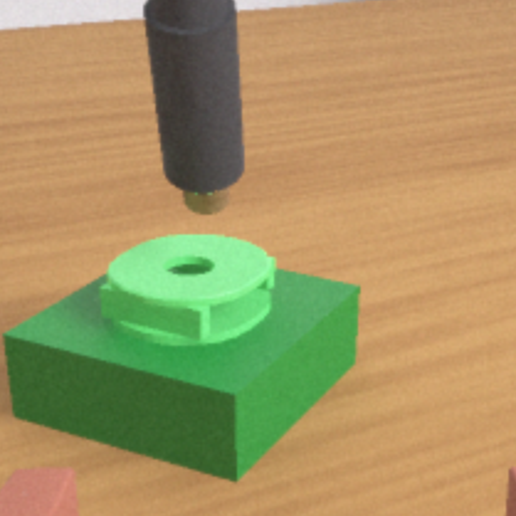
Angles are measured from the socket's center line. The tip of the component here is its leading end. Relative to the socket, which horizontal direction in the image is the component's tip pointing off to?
Right
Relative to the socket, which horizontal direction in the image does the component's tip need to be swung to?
Left
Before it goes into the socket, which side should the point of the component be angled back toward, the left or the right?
It should be angled back toward the left.
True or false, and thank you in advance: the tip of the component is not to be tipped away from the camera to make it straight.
True
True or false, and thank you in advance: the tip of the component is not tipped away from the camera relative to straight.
False
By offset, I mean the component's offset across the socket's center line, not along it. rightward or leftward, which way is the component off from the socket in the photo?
rightward
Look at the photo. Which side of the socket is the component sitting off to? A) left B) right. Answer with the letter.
B
